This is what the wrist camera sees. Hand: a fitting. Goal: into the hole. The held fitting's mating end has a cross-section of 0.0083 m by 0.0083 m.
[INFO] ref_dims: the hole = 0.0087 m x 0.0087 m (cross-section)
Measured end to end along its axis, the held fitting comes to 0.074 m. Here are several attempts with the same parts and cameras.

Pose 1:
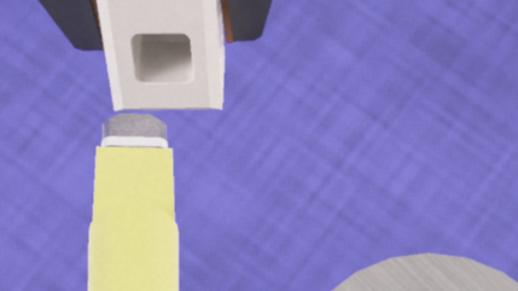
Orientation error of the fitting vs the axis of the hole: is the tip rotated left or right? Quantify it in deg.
left, 5°
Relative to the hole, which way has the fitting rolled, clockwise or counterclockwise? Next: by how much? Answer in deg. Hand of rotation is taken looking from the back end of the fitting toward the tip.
clockwise, 7°
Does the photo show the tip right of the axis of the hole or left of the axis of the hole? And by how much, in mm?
left, 2.7 mm

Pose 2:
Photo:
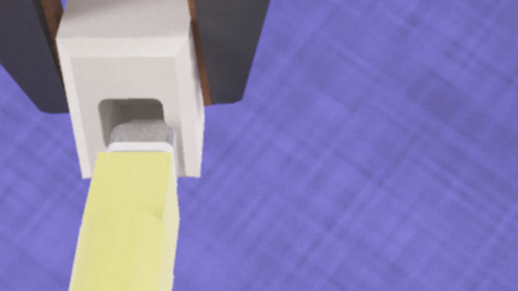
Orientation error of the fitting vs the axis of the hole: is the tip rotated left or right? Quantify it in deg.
right, 1°
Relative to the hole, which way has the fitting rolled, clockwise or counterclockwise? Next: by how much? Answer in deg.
0°
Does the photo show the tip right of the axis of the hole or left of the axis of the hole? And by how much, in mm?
right, 2.2 mm
